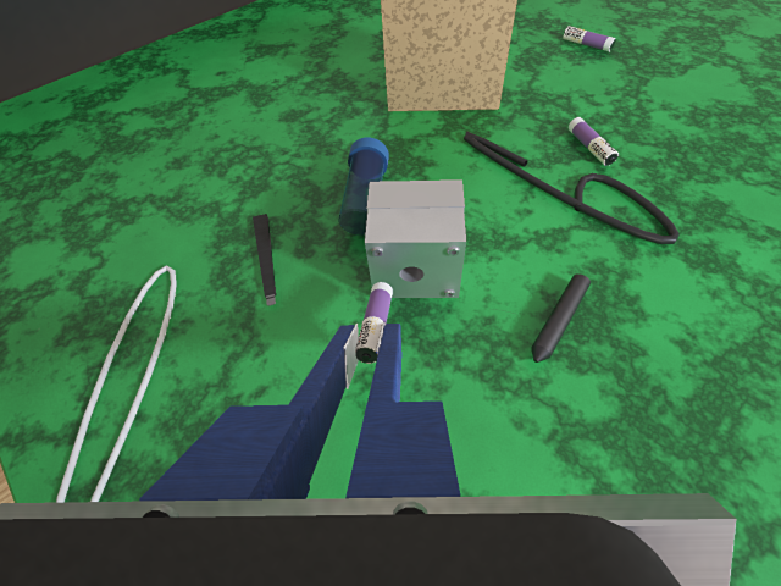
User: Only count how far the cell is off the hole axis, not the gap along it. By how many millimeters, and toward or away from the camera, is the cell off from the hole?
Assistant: 2 mm away from the camera.
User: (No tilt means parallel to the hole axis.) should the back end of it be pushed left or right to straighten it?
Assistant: right
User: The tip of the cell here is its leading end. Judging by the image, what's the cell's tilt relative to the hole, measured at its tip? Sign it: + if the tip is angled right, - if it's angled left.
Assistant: 6°
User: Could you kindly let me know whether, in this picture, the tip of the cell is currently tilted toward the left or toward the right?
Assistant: The tip is tilted toward the right.
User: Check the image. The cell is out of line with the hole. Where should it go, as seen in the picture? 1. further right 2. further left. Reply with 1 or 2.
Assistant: 1
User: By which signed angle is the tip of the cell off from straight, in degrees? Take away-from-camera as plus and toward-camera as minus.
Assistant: +16°
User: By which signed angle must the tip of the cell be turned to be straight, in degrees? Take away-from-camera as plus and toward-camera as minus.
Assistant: -16°
